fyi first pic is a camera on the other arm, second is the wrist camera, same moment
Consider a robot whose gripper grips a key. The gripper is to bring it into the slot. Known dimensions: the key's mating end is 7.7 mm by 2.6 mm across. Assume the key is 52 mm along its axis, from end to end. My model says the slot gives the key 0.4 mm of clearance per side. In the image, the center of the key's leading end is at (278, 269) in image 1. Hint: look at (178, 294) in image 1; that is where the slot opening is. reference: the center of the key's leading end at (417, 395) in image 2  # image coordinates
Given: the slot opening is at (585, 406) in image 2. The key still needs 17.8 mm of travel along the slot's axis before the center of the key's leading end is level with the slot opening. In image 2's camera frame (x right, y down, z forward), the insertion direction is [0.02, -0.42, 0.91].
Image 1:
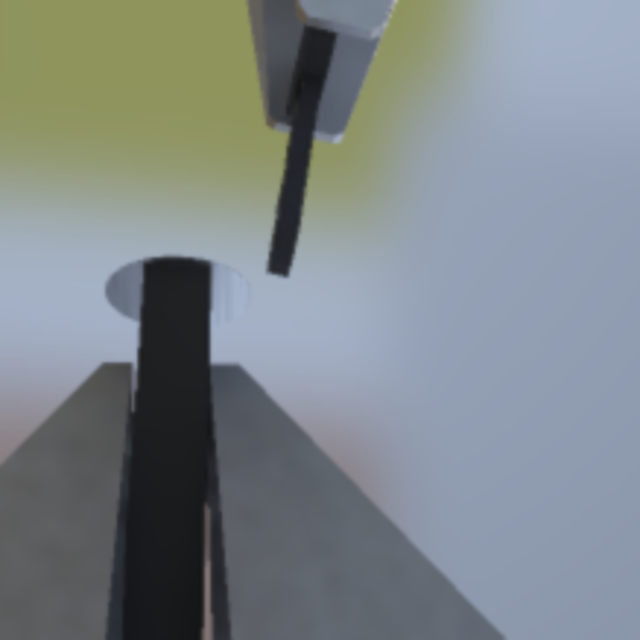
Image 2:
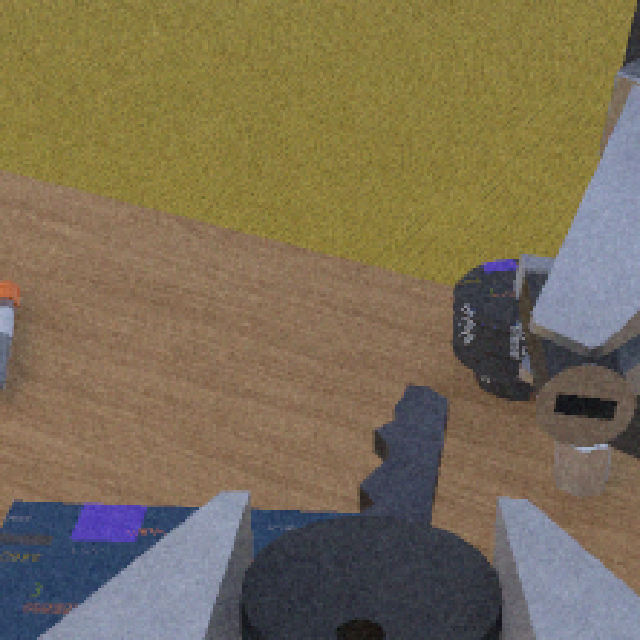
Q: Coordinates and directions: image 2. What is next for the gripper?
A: Tilt the key's tail end 5° right and 11° to the far side, pivoting on its tip. Turn it 8° clockwise, as seen from its tail end. Shift the key 20.8 mm right and 18.4 mm to the far side. Then slide it straight in.
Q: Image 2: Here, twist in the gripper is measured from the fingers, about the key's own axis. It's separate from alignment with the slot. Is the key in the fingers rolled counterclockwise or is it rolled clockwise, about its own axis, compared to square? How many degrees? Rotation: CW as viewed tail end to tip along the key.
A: 0°
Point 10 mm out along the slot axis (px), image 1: (182, 203)
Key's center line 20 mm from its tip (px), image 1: (298, 149)
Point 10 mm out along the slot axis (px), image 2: (597, 452)
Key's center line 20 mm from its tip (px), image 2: (398, 480)
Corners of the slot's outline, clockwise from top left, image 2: (557, 392), (618, 400), (612, 420), (552, 412)
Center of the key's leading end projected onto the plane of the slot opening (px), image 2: (414, 316)
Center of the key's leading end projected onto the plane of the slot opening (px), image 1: (281, 415)
